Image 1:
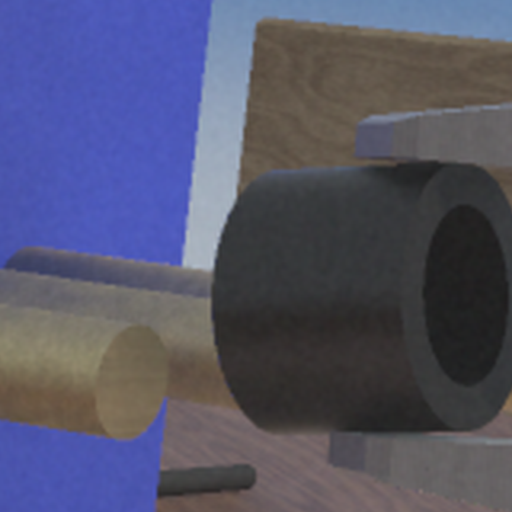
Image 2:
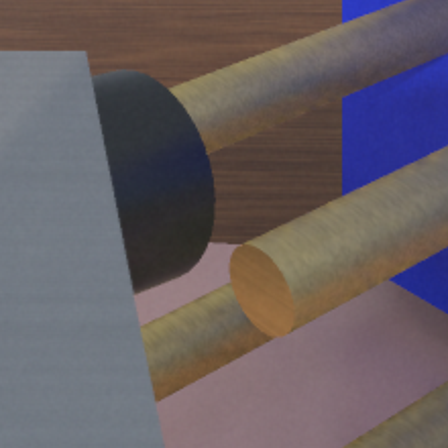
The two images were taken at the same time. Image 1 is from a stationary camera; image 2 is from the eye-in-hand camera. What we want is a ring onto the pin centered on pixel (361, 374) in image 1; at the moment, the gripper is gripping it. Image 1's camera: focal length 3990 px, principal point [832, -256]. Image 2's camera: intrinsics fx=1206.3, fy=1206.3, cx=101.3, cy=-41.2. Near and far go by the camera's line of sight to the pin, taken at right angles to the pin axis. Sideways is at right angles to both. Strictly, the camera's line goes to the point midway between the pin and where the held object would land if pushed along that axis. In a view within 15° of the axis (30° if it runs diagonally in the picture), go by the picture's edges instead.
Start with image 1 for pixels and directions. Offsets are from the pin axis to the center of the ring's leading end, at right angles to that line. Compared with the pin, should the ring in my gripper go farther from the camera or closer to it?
It should go farther from the camera.
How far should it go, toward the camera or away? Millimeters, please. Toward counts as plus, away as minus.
-17.6 mm
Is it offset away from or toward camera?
Toward
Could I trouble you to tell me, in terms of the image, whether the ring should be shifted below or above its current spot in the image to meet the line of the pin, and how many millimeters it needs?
Below, 5.4 mm
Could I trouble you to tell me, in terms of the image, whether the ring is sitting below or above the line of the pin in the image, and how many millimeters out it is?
Above, 5.4 mm
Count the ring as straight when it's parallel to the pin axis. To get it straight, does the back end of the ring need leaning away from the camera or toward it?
Toward the camera
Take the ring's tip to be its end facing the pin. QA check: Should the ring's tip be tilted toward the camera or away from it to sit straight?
The tip should be tilted 4° away from the camera.
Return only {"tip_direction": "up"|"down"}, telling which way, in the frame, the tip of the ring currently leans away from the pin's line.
{"tip_direction": "down"}
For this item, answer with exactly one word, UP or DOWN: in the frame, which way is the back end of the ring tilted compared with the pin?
UP
